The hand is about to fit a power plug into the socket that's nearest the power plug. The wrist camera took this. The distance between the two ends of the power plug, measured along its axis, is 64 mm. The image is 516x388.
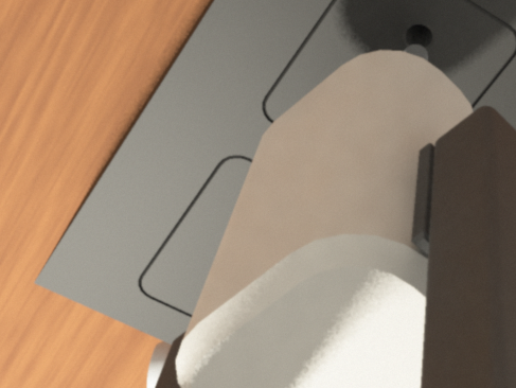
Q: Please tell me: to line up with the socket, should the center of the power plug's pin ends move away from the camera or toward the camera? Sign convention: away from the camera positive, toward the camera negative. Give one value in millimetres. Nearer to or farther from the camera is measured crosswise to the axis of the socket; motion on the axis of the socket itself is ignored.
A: -1.2
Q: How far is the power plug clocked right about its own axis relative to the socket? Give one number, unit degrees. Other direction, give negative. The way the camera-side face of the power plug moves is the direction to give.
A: 13
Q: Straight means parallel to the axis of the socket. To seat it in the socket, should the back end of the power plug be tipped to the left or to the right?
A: right
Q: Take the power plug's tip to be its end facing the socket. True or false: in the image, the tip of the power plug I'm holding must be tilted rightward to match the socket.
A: False
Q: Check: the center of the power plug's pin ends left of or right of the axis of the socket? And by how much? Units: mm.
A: left, 2.1 mm
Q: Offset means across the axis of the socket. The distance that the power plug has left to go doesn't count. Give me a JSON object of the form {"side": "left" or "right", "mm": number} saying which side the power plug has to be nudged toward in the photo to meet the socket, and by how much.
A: {"side": "right", "mm": 2.1}
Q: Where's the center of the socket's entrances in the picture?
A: [389, 76]
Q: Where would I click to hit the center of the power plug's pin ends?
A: [377, 85]
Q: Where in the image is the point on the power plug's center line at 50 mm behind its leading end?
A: [340, 280]
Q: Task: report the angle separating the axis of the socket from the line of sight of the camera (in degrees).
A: 30°
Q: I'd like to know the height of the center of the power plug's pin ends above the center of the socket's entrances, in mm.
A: 1.5 mm
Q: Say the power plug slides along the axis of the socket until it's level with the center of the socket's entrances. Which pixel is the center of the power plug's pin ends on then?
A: [377, 80]
